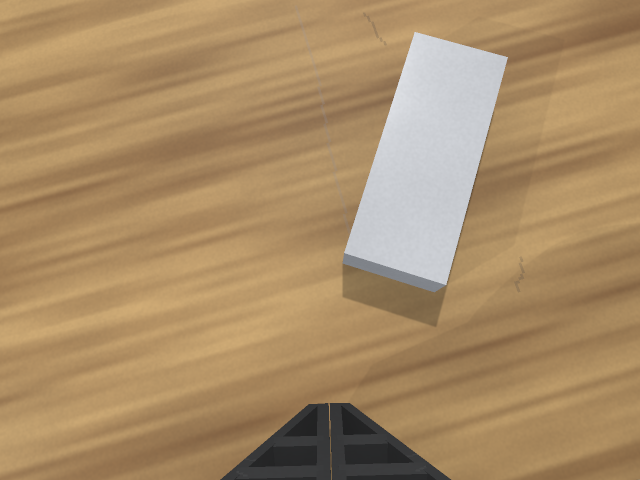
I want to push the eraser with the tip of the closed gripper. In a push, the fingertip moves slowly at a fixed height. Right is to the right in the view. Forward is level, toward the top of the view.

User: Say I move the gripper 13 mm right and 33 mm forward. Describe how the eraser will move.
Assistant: It slides along with almost no turn.
